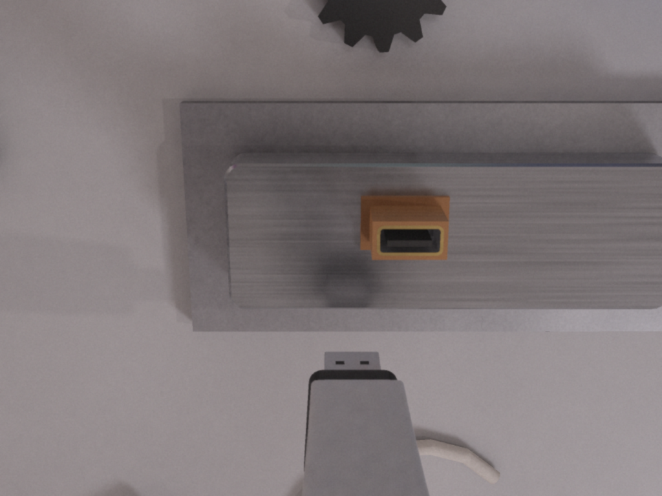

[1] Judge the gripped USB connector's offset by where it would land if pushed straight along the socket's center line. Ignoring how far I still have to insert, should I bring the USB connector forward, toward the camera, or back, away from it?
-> I should bring it forward.
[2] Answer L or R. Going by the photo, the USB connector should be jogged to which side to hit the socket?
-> R
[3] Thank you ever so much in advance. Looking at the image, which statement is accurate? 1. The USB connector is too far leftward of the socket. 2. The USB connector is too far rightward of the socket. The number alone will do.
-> 1
